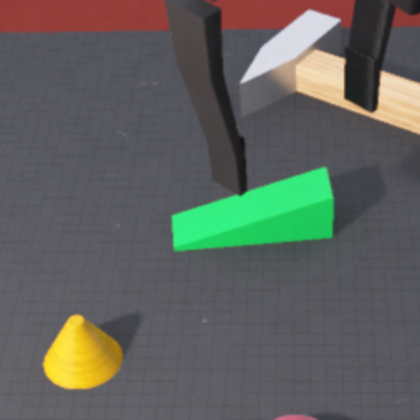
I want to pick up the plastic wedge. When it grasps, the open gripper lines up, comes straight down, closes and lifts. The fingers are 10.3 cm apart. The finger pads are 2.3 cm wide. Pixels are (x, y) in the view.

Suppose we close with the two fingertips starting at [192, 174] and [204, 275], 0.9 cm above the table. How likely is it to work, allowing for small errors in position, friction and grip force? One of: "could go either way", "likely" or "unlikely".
could go either way
